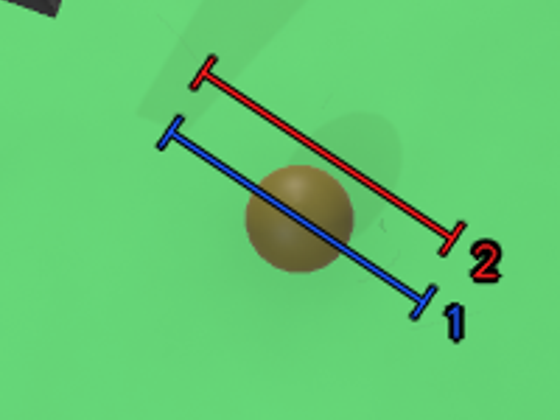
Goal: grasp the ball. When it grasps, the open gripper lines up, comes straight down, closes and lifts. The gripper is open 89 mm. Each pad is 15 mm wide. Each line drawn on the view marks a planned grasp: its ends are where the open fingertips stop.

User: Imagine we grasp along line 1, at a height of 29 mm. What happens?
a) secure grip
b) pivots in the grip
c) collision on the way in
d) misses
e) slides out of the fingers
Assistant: e
